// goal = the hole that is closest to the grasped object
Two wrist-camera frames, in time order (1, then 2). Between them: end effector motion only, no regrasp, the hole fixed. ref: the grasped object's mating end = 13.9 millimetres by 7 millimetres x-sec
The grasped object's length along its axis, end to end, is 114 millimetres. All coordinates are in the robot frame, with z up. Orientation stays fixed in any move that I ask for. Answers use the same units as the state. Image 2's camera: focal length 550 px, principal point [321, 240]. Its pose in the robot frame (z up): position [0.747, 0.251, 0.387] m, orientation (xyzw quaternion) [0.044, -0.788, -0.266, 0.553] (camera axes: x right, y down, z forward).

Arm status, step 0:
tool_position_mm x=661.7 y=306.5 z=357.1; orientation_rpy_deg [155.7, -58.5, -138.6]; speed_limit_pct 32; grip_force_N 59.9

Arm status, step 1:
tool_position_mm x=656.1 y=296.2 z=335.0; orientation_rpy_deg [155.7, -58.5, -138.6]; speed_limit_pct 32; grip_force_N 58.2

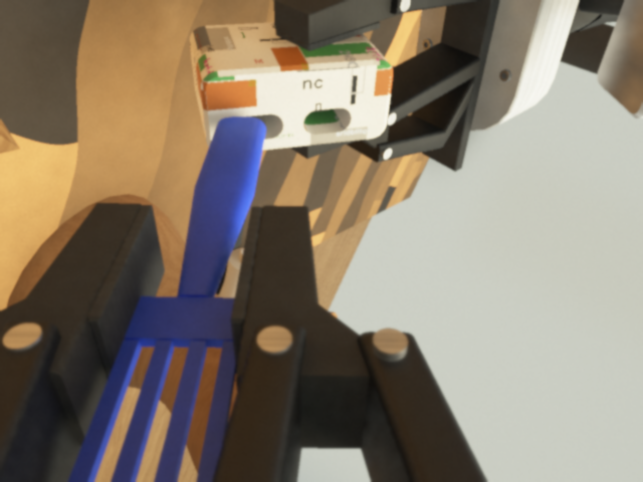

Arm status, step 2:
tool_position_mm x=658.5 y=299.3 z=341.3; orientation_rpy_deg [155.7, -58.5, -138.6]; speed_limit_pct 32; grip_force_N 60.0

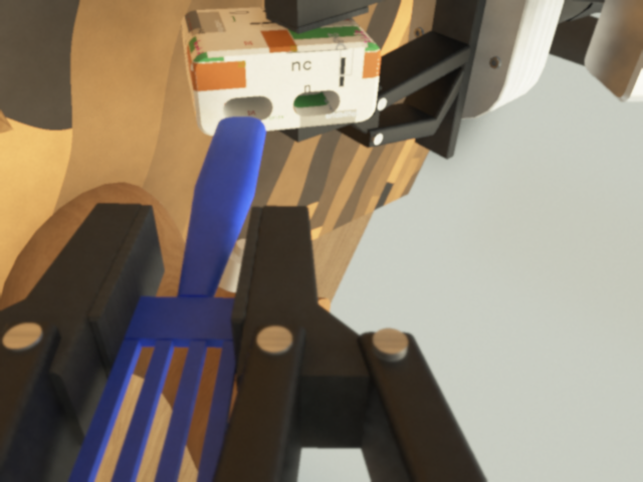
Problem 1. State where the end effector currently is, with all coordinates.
x=658.5 y=299.3 z=341.3
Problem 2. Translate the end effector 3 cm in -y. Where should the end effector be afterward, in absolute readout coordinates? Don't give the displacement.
x=658.5 y=269.3 z=341.3
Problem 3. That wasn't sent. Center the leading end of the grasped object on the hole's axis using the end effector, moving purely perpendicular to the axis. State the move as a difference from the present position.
x=-1.7 y=-1.1 z=2.0
